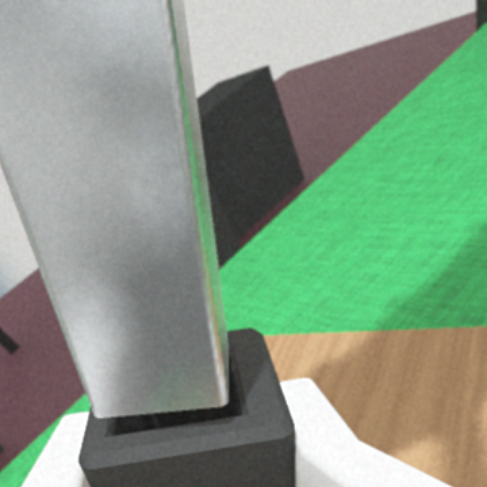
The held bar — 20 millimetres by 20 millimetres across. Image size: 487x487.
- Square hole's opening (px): (176, 383)
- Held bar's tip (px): (168, 376)
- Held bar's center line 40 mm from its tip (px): (94, 63)
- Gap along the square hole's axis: 3.6 mm
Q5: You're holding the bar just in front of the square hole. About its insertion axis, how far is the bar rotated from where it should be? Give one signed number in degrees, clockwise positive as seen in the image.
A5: +6°
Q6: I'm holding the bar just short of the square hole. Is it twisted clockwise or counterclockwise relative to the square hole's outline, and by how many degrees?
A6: Clockwise, 6 degrees.
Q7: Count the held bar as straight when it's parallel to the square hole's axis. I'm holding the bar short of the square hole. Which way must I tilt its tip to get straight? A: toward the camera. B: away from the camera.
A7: B
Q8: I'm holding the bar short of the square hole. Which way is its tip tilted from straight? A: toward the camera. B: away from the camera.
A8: A
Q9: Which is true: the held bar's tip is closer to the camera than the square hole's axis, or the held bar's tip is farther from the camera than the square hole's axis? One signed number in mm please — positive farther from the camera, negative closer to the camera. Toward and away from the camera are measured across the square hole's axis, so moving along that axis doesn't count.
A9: -2.6
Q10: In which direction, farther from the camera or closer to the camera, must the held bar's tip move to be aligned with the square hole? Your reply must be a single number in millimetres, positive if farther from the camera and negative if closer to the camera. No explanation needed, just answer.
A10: 2.6
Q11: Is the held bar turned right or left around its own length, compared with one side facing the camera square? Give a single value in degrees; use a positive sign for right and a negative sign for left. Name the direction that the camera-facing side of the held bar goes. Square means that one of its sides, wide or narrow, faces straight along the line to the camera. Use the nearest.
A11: -13
